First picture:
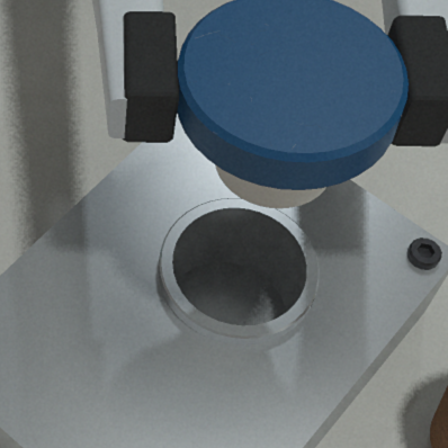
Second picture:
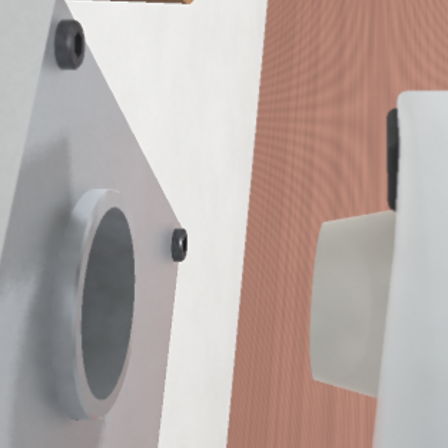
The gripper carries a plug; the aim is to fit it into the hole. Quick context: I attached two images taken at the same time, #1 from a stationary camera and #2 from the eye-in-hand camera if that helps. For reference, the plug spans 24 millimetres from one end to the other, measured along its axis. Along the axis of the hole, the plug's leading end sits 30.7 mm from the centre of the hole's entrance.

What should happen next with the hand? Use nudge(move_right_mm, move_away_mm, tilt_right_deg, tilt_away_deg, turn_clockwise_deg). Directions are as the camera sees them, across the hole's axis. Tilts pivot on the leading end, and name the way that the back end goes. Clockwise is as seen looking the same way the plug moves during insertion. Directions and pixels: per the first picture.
nudge(-1.0, -5.0, 2, -3, 0)
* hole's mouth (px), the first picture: (239, 264)
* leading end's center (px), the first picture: (273, 160)
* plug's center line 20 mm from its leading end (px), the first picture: (289, 85)
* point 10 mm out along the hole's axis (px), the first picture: (246, 239)
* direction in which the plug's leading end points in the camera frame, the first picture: [0.01, 0.58, 0.81]
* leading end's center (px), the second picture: (320, 299)
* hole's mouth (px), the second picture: (110, 301)
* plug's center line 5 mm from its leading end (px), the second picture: (355, 301)
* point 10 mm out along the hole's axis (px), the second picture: (179, 301)
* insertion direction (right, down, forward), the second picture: [-1.00, 0.00, 0.00]
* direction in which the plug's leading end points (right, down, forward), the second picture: [-1.00, -0.03, 0.05]
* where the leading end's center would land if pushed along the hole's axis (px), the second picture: (100, 299)
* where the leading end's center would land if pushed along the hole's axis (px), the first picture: (249, 245)
